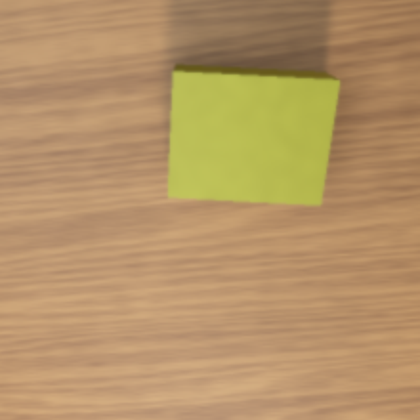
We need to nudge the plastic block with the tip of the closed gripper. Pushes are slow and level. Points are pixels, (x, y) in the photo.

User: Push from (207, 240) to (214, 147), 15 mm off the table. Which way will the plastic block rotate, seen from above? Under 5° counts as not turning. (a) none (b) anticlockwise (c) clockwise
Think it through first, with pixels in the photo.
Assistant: In the photo, it goes mostly up.
The center of mass is at (247, 133).
The push's line passes left of the center of mass.
Pushing up, left of the center of mass, turns it clockwise.
Answer: c
